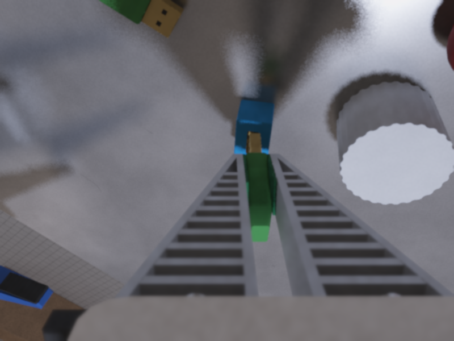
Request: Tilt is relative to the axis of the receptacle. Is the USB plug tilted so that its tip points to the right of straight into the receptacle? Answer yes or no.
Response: no
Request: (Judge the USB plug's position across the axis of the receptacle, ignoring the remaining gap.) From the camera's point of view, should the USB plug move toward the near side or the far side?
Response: Toward the far side.
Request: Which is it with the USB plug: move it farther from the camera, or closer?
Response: Move it farther from the camera, 3.0 mm.
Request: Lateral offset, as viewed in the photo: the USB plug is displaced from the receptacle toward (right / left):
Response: Right
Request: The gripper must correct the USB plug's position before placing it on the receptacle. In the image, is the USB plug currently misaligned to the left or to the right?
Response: To the right
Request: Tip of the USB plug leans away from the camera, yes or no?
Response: No
